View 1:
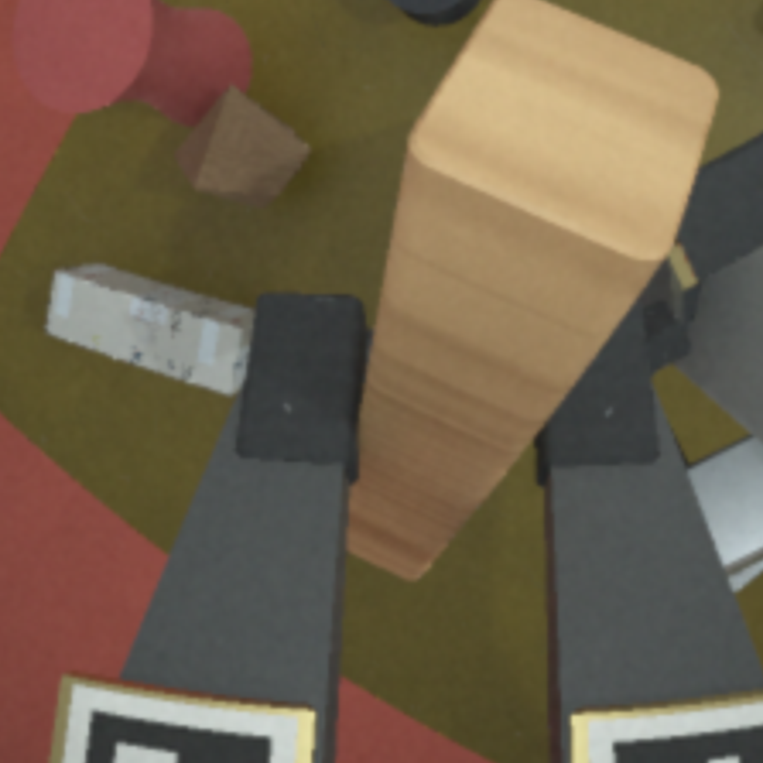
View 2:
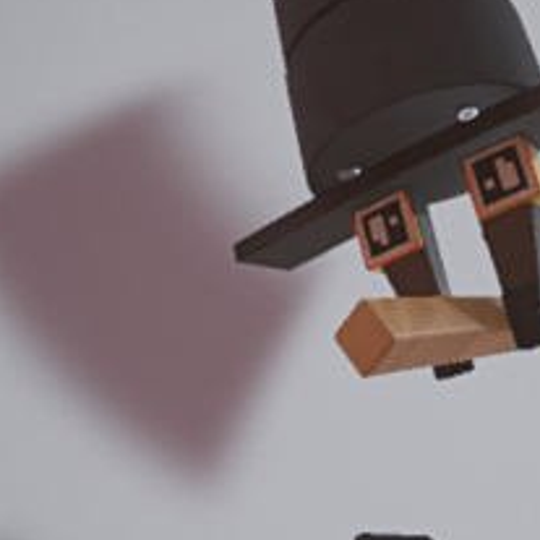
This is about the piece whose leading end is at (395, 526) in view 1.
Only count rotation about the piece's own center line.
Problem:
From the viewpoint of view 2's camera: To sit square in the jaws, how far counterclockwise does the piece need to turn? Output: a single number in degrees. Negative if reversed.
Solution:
-24
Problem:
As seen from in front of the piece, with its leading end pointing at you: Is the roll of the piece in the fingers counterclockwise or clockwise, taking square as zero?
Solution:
counterclockwise
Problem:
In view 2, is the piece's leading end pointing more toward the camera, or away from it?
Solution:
toward
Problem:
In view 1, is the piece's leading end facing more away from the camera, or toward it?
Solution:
away
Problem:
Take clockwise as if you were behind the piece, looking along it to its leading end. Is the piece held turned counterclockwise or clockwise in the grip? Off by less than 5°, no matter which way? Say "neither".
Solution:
clockwise
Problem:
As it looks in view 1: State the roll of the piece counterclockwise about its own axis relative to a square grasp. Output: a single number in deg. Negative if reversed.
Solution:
-24
